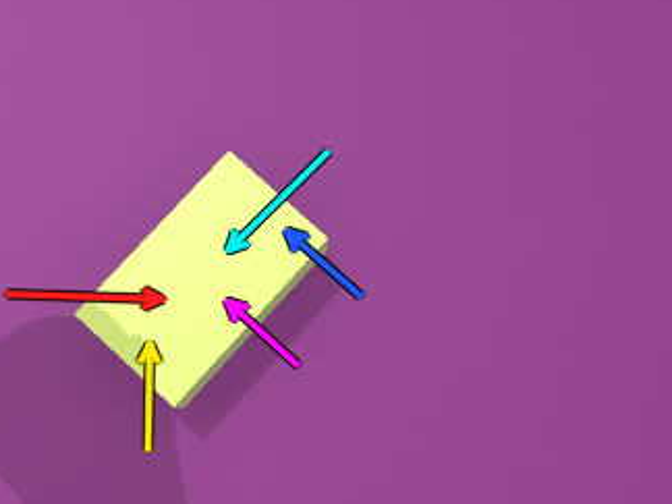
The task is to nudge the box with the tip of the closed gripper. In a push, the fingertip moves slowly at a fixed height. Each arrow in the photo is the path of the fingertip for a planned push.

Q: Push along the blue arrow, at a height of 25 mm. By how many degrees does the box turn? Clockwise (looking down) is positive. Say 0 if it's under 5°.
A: -22
